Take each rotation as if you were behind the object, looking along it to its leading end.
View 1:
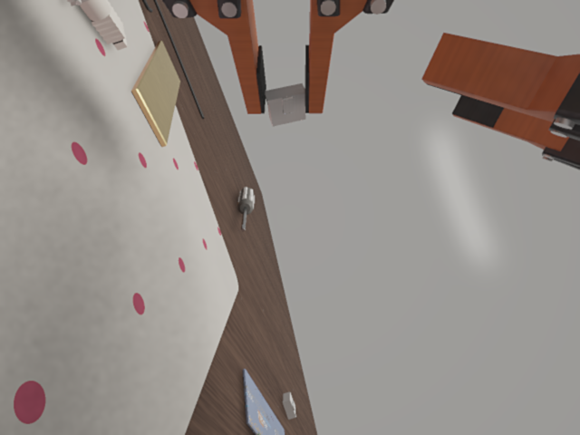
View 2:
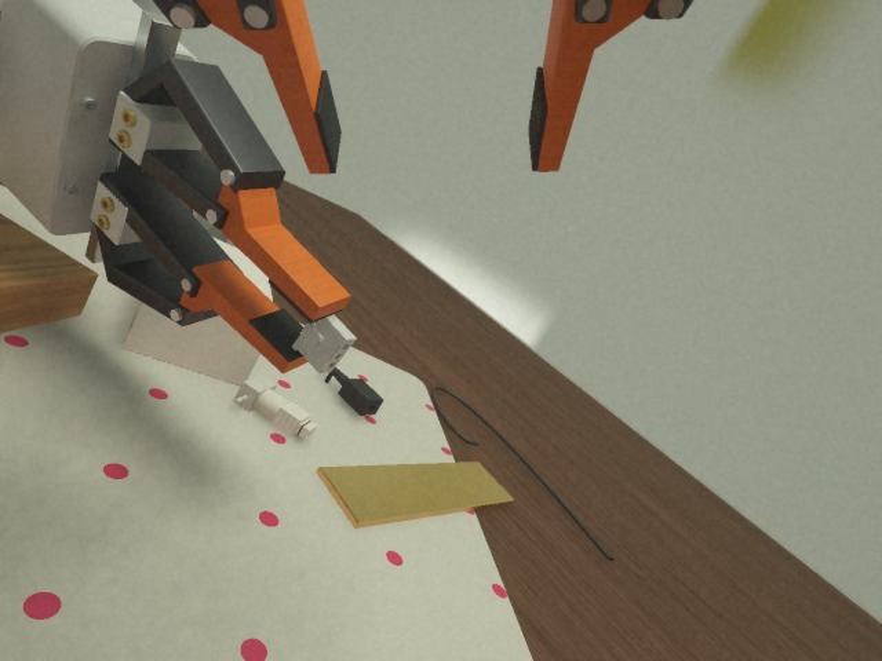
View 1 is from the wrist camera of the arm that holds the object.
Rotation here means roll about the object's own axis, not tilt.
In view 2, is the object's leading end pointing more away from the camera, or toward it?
toward
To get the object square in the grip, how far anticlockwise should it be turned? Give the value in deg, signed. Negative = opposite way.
-15
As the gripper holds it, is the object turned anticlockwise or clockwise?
anticlockwise
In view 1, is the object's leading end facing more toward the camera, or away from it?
away
